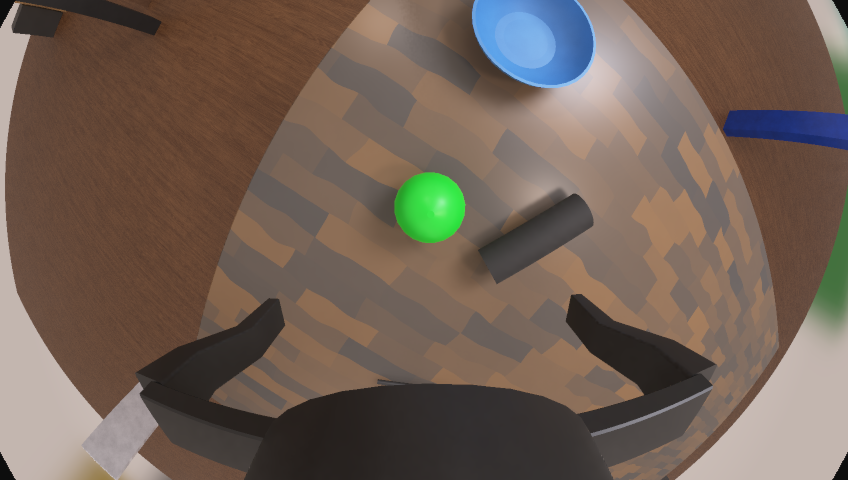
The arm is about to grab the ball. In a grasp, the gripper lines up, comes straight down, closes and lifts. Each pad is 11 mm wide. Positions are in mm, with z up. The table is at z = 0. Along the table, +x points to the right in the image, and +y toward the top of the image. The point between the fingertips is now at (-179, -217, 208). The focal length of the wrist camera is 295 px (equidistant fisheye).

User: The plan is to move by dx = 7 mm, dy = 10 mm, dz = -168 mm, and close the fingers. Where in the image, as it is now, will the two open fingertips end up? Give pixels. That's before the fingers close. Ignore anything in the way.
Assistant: (373, 204) and (490, 203)

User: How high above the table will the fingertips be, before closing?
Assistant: 40 mm

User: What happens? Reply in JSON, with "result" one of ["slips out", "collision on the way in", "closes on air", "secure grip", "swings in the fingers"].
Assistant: {"result": "secure grip"}

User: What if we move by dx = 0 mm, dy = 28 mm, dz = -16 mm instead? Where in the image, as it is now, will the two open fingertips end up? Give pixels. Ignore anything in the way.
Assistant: (288, 226) and (561, 222)

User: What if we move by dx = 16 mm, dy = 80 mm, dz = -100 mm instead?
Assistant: (367, 113) and (529, 115)
